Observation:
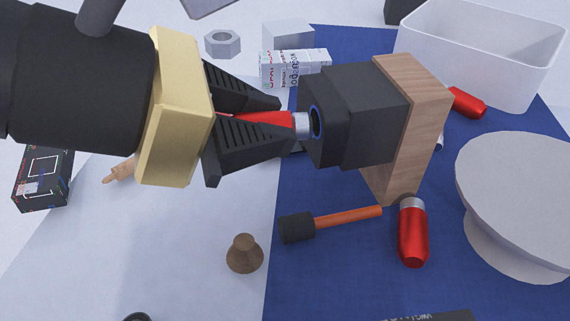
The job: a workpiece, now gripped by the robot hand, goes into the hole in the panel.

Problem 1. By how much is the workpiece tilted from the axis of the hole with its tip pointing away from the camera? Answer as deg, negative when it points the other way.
-7
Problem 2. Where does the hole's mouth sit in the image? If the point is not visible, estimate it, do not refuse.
[315, 122]
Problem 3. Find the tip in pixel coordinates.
[311, 125]
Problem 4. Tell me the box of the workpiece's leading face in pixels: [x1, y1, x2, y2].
[309, 116, 312, 135]
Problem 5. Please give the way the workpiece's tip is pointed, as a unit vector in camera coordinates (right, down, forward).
[0.99, -0.06, 0.10]
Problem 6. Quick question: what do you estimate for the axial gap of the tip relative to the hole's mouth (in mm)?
2.6 mm
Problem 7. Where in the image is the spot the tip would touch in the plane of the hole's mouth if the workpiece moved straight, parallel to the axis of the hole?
[314, 125]
